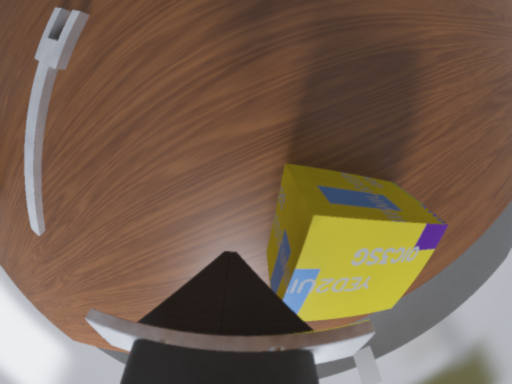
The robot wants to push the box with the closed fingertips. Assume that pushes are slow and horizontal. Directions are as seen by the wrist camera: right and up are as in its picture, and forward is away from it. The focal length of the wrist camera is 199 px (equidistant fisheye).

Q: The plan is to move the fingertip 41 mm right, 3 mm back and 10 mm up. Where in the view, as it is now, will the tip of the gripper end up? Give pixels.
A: (314, 237)

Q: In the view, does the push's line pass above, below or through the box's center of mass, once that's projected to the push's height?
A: Above it

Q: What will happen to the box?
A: It slides, and turns clockwise by about 15° (seen from above).

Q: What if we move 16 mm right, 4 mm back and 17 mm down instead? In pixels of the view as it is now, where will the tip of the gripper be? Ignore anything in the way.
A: (263, 289)
